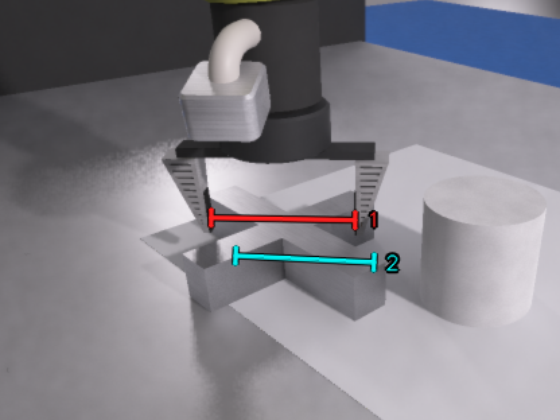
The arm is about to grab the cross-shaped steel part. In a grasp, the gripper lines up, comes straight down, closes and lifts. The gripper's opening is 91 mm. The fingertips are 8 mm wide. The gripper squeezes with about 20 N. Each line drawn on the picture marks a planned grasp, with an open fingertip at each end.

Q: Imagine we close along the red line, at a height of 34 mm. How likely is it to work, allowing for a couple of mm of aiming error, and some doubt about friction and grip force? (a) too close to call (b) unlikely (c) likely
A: b
